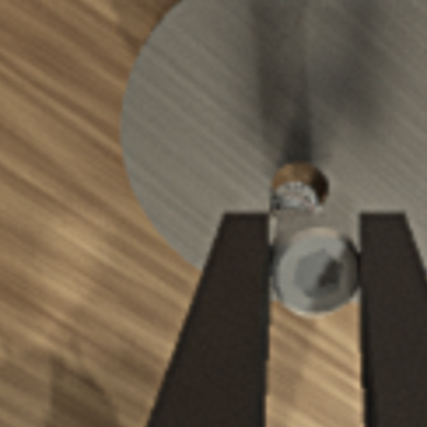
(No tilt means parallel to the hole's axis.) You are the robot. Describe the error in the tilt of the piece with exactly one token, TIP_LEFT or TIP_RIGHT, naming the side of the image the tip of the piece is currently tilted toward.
TIP_LEFT
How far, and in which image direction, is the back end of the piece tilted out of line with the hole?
8° to the right
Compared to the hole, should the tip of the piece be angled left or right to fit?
Right.
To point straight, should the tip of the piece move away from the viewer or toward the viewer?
toward
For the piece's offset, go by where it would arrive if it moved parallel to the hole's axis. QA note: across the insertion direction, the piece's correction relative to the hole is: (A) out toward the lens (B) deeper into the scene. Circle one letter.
A
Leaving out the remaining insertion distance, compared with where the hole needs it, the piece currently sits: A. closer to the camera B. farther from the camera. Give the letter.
B
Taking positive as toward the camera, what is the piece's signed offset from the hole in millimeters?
-1.6 mm
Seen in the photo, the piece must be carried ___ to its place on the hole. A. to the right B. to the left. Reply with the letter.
A
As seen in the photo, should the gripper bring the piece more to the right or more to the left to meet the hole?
It should bring it more to the right.
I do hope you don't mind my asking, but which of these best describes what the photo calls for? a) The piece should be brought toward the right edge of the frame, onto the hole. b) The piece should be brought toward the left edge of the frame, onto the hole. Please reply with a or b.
a
